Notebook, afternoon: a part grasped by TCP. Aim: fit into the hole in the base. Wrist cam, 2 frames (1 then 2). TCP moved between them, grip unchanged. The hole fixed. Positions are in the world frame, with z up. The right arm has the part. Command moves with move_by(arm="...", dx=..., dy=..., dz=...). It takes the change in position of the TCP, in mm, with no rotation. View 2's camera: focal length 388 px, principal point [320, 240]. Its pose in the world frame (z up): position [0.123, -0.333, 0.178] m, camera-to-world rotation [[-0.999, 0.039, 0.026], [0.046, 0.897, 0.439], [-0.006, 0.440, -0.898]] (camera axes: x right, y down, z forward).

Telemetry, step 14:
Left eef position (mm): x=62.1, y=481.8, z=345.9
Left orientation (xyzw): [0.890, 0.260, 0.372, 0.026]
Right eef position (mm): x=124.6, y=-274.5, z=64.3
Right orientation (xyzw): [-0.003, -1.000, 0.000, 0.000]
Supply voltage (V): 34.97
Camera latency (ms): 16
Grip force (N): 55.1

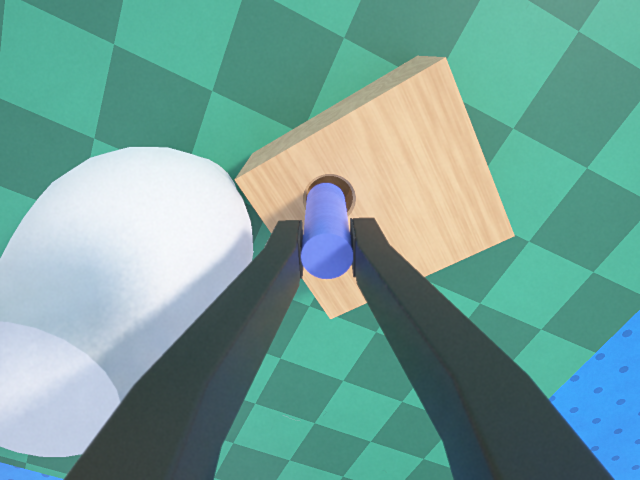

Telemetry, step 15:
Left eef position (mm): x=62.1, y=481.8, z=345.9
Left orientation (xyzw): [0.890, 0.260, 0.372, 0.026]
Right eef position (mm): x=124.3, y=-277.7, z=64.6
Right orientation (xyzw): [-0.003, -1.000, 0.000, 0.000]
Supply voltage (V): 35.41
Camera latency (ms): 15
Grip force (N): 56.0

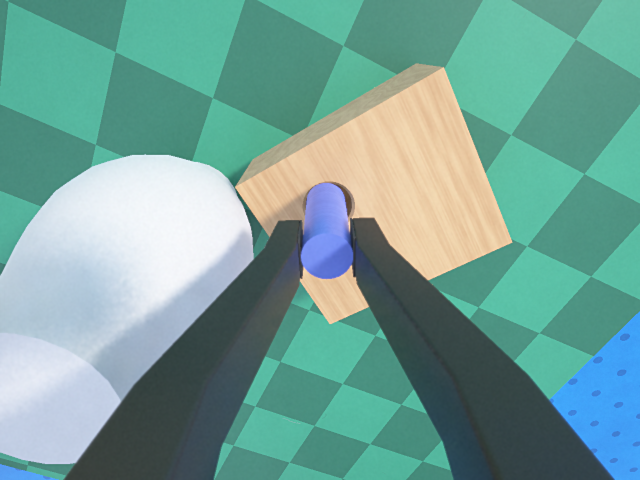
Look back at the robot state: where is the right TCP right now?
x=124.3, y=-277.7, z=64.6

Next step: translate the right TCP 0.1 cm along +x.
move_by(arm="right", dx=1.0, dy=0.0, dz=0.0)

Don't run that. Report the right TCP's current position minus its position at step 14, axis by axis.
x=-0.3, y=-3.2, z=0.3
